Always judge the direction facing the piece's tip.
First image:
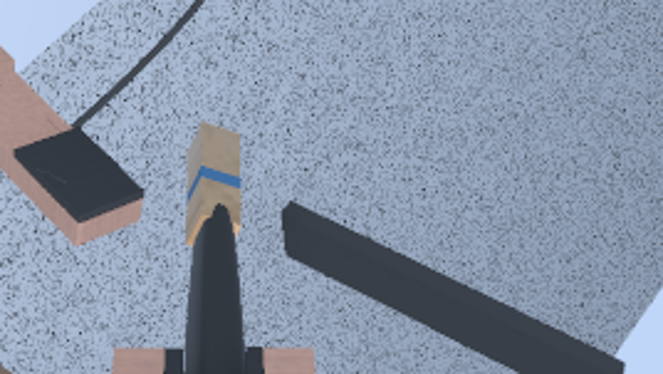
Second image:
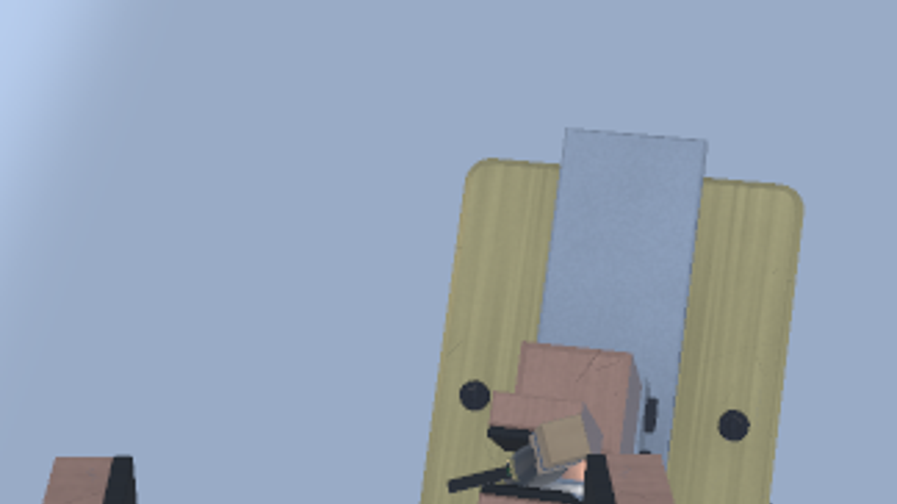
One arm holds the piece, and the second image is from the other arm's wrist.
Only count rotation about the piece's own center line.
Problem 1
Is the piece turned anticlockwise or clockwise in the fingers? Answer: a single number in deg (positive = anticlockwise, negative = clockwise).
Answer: 21.8
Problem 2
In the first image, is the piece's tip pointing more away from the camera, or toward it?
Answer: away
